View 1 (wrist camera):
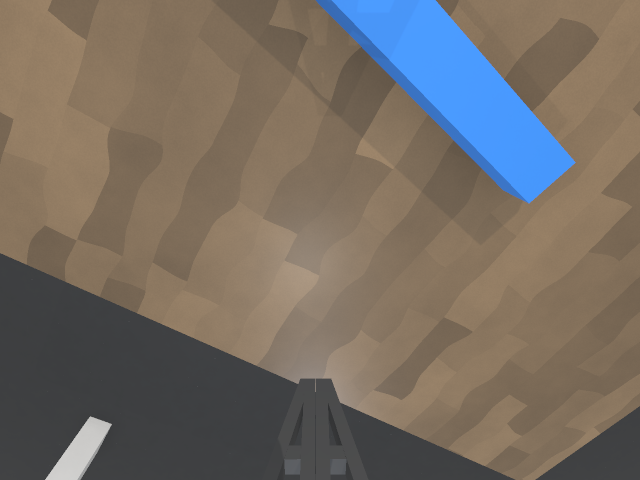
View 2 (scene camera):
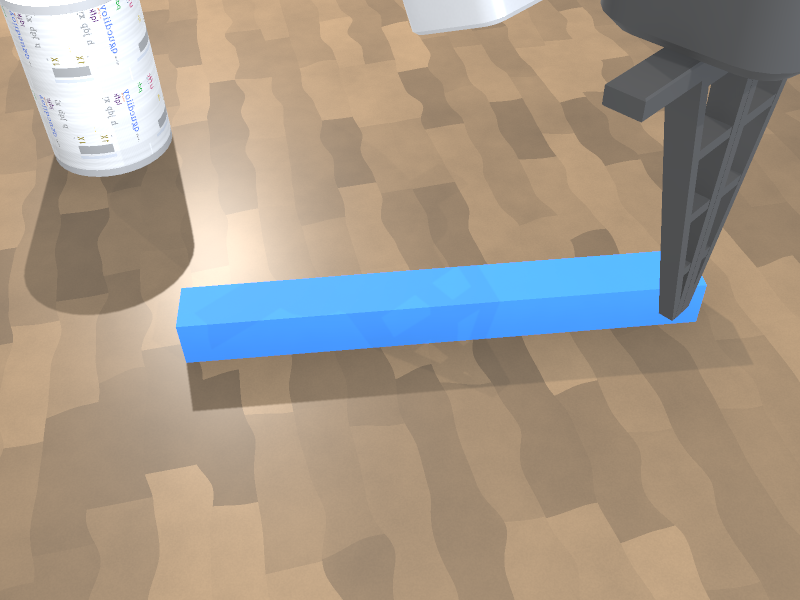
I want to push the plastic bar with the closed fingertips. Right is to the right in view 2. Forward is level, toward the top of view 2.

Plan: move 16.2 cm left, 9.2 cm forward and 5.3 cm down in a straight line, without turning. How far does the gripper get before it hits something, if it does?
All the way
